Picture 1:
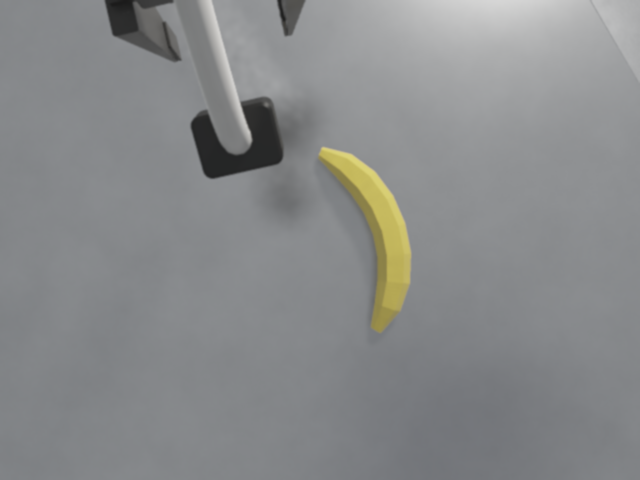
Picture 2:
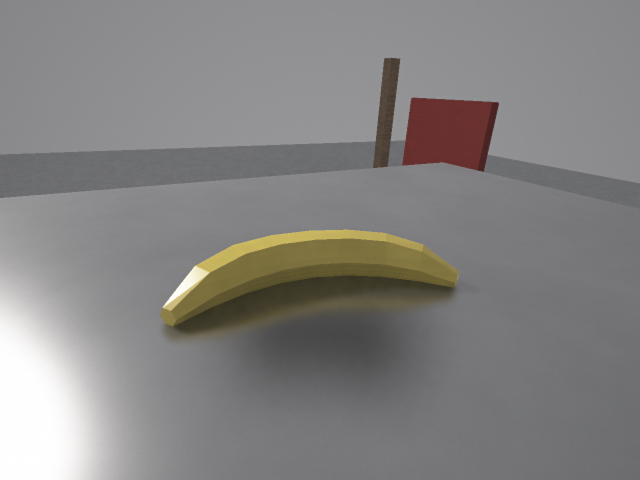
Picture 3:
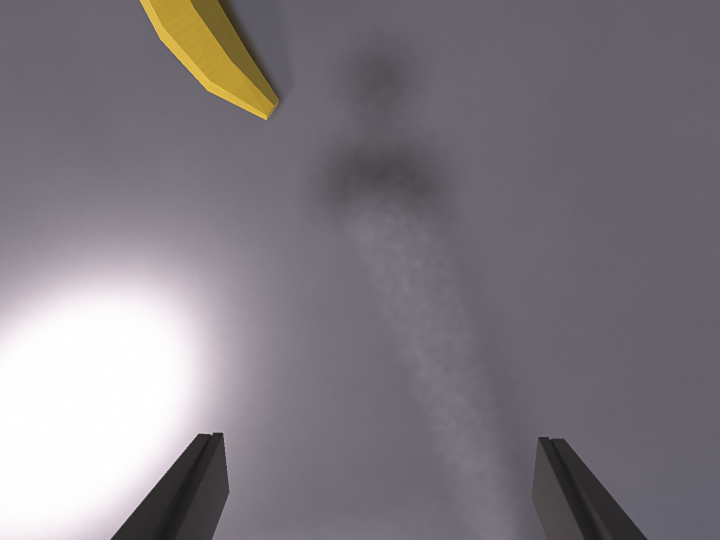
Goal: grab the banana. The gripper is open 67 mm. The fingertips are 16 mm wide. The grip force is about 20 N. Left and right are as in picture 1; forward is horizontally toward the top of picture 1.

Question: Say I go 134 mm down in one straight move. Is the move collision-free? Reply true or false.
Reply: false
